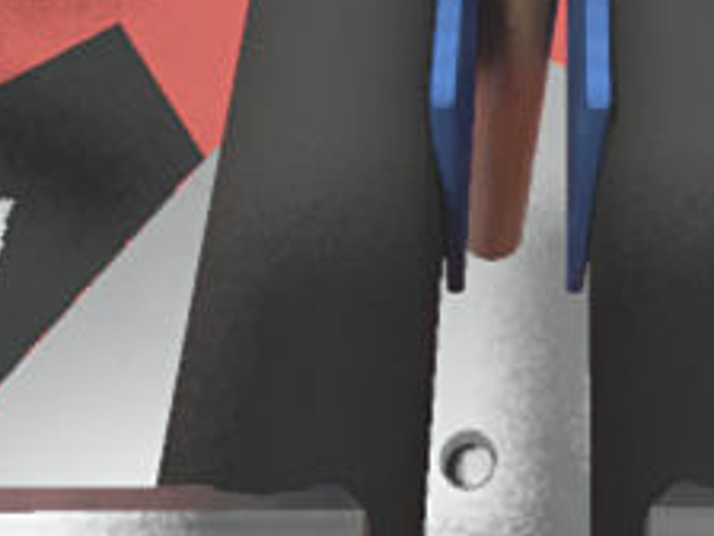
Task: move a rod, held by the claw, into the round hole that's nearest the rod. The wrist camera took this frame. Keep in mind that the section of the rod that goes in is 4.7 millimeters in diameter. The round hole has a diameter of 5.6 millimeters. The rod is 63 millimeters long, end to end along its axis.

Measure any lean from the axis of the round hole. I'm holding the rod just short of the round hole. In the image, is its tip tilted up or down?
Down
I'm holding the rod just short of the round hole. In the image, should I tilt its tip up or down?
Up
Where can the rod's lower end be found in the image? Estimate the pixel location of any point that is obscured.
[491, 233]
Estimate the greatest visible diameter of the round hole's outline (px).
54 px
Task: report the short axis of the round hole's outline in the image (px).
50 px
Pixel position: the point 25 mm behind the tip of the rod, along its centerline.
[515, 27]
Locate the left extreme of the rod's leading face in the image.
[465, 232]
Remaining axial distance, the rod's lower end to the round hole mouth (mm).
Unclear when looking along the axis: roughly 60 to 76 mm. A look from the side would settle it.
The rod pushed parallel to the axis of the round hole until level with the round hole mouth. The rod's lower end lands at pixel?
[493, 462]
